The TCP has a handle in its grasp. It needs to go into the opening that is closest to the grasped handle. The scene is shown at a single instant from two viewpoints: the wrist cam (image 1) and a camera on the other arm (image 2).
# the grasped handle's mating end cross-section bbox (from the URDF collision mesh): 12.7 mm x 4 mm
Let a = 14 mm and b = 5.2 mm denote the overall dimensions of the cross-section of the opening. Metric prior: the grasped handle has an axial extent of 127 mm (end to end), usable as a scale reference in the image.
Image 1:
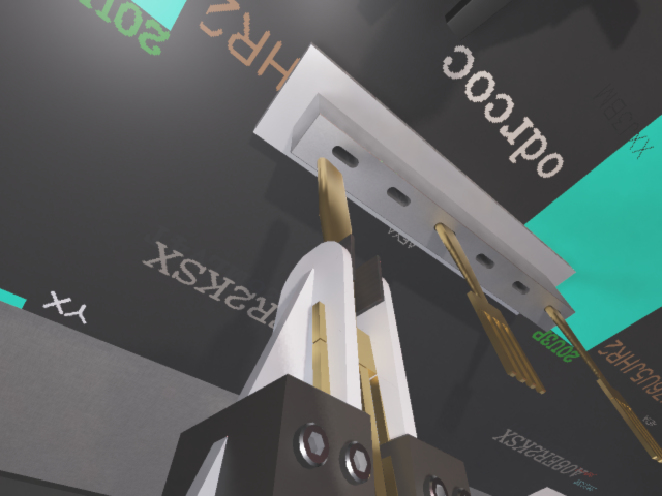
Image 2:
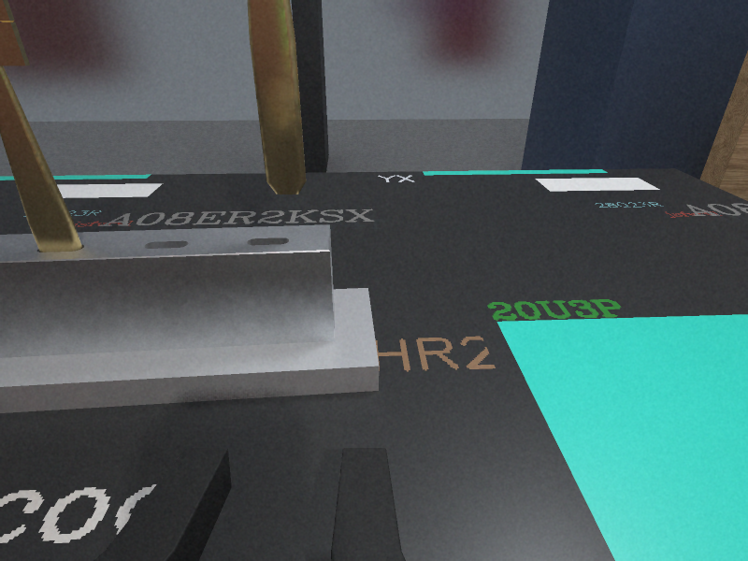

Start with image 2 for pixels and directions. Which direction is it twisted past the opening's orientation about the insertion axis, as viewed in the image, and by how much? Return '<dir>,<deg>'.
clockwise,7
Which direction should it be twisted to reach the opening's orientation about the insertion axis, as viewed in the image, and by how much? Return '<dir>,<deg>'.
counterclockwise,7
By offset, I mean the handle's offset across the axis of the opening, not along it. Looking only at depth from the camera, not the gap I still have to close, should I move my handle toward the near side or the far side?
Toward the near side.
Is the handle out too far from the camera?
Yes
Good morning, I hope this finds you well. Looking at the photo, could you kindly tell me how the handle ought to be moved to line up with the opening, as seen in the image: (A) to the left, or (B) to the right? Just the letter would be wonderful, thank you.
A
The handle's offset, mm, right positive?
8.0 mm
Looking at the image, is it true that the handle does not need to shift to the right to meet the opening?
Yes
